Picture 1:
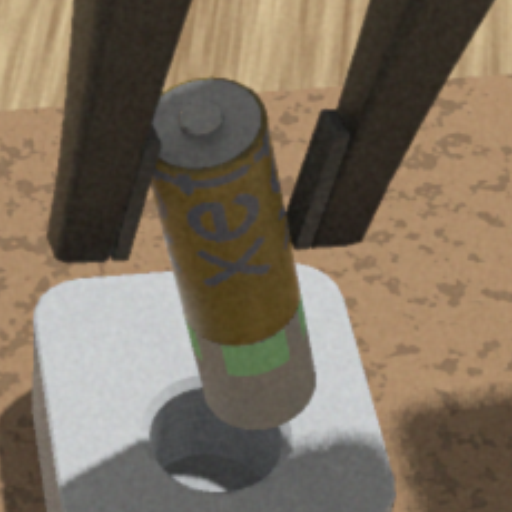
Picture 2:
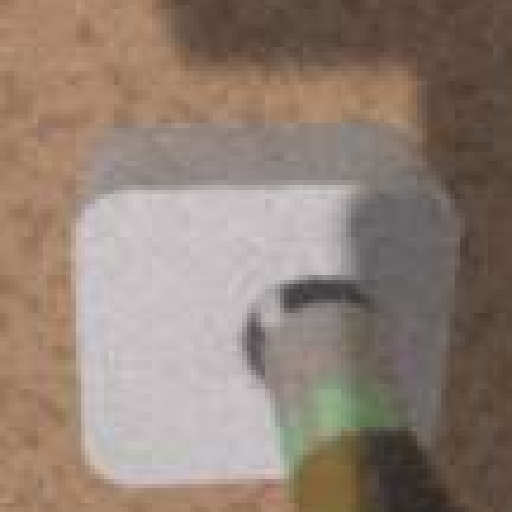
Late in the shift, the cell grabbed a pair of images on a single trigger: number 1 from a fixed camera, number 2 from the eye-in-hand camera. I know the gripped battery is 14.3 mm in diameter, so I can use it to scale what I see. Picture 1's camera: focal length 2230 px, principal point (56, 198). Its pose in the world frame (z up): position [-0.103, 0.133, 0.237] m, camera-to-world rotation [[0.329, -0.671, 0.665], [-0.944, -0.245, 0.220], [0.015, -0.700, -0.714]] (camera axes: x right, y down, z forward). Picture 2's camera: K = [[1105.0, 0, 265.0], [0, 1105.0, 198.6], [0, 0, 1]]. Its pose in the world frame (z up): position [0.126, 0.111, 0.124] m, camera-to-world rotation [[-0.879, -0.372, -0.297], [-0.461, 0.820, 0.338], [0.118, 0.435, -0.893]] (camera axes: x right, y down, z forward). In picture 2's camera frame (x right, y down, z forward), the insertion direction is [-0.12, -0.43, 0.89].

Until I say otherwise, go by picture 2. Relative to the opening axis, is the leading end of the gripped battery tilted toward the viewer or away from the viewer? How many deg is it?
Toward, 13 degrees
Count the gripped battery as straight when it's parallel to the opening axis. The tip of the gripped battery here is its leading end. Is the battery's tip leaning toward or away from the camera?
It's leaning toward the camera.
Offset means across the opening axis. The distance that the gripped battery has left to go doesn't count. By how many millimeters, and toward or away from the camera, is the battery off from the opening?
5.1 mm toward the camera.
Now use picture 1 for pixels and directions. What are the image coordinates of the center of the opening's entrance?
(216, 432)
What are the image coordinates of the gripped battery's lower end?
(260, 384)
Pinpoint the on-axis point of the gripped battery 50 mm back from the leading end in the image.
(202, 122)
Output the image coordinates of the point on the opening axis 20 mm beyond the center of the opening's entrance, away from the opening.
(227, 330)
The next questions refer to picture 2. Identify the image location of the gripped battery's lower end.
(323, 345)
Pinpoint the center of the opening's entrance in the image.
(315, 343)
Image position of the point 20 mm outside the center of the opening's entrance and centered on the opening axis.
(344, 446)
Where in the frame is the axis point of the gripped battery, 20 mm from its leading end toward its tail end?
(362, 489)
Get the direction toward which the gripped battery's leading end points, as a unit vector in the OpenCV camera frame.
[-0.15, -0.62, 0.77]
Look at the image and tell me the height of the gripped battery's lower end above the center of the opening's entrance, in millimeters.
8.3 mm
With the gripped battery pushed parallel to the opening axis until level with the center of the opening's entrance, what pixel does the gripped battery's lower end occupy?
(312, 307)
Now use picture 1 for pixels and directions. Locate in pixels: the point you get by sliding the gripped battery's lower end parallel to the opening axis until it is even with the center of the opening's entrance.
(254, 425)
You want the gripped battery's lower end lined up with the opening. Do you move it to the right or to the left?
Left
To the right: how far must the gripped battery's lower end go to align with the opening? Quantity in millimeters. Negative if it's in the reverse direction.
-4.8
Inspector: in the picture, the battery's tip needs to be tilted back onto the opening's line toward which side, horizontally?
Left
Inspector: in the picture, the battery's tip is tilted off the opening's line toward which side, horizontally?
Right
